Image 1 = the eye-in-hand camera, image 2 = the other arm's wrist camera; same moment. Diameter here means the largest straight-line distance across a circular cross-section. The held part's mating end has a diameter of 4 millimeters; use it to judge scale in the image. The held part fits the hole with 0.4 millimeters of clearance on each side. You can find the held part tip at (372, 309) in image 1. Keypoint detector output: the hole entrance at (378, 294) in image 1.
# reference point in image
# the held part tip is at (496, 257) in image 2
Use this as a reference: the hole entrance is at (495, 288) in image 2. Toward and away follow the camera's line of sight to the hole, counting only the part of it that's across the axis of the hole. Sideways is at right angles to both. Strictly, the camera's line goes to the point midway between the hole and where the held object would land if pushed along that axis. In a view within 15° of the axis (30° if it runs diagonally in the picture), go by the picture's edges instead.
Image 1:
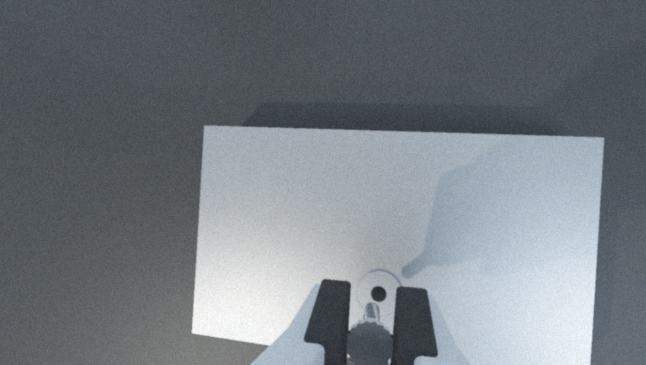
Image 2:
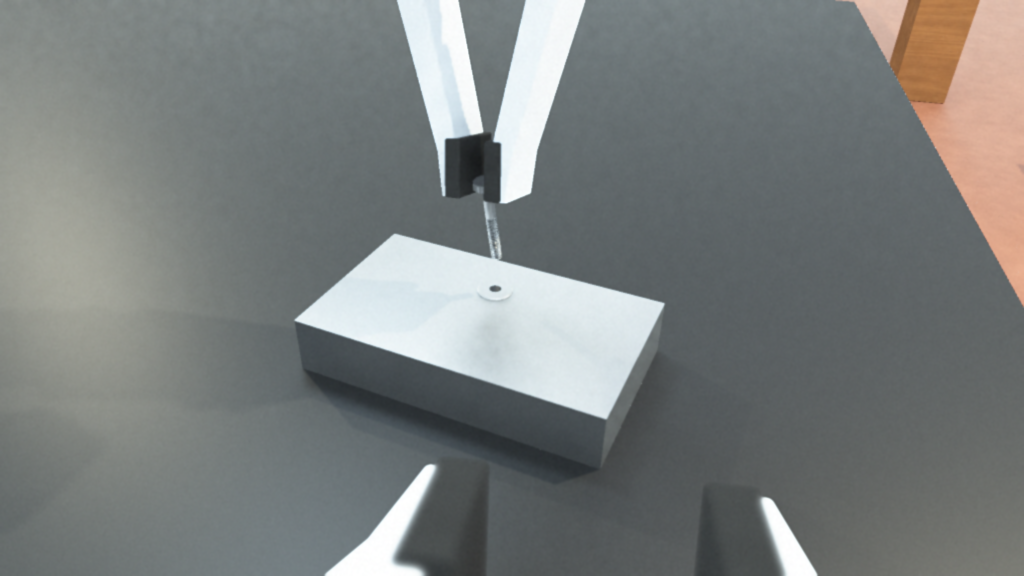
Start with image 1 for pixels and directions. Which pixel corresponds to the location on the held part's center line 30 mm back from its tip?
(369, 343)
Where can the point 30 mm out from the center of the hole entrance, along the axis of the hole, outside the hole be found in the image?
(362, 324)
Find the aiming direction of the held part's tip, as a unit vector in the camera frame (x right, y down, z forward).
[0.13, 0.06, 0.99]
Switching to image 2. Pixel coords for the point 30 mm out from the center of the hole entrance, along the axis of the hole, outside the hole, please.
(496, 219)
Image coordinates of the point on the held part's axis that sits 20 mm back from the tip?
(490, 210)
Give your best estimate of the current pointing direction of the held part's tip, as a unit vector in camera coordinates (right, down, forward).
[0.11, 0.82, 0.56]
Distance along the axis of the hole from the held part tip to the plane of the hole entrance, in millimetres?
13.7 mm
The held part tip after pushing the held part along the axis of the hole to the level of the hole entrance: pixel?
(496, 287)
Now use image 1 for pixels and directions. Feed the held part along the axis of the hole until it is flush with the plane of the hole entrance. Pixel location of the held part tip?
(378, 296)
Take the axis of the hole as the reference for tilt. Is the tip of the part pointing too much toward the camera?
No
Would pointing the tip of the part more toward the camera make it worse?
No
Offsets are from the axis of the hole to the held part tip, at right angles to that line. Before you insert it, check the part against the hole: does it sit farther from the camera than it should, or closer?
Farther
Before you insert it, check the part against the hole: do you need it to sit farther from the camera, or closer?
Closer
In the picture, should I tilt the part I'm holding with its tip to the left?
No
